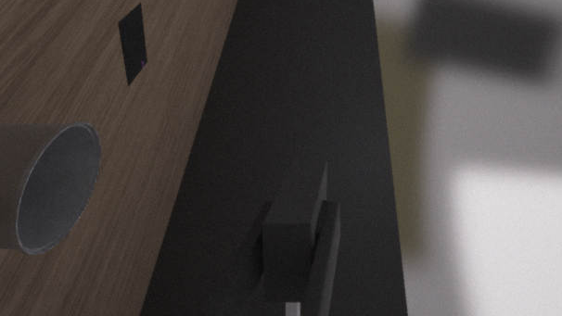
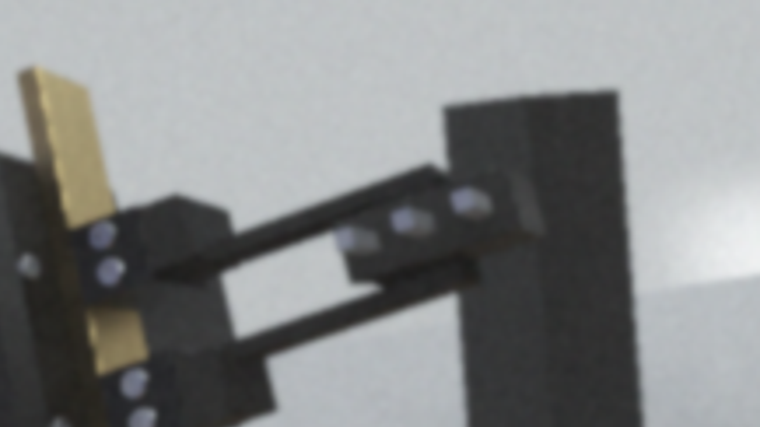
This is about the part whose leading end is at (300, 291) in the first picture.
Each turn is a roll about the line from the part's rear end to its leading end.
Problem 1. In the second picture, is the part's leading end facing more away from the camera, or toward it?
Toward
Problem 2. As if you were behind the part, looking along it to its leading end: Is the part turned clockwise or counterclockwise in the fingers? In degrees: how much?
Counterclockwise, 2 degrees
